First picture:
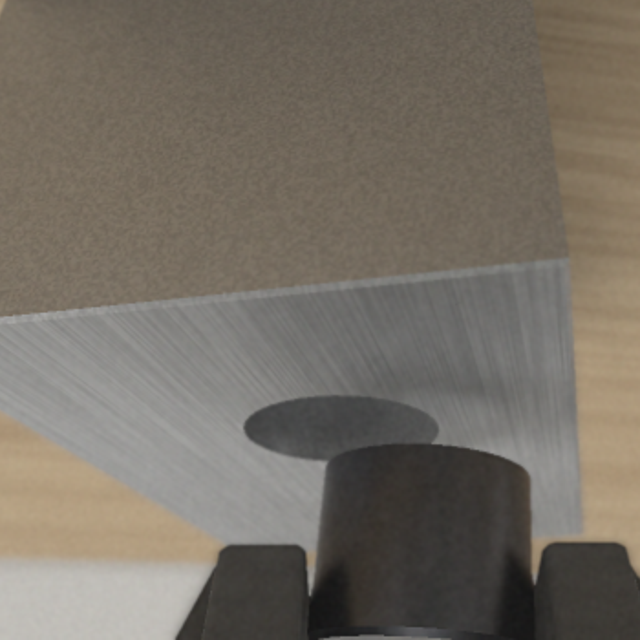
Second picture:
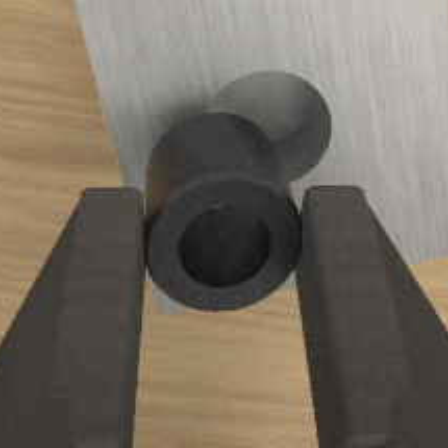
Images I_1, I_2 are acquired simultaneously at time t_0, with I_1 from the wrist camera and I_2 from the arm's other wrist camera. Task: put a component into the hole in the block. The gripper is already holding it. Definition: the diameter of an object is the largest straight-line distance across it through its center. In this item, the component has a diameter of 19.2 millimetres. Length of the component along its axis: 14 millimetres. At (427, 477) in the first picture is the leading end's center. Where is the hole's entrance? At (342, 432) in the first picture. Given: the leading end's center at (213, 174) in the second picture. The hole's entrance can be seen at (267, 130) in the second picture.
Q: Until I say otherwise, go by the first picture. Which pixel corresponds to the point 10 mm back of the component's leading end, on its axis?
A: (422, 594)
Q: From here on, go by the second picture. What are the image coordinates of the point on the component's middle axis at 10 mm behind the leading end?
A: (221, 222)
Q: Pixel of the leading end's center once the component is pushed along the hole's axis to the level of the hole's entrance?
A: (212, 151)
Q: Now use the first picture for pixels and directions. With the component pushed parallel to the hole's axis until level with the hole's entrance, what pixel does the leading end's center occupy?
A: (426, 419)
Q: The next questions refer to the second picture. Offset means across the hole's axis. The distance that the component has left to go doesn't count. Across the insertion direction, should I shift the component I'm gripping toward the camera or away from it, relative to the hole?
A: I should shift it toward the camera.
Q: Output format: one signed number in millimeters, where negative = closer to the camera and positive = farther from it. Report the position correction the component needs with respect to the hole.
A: -2.3
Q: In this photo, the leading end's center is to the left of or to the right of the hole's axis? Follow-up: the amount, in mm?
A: left, 8.8 mm
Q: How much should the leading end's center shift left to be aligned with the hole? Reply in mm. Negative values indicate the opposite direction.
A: -8.8
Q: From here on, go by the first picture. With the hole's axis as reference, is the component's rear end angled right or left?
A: left
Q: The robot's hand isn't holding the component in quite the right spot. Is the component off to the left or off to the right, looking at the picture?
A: It's off to the right.
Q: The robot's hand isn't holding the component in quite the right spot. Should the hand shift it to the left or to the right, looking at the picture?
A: It should shift it to the left.
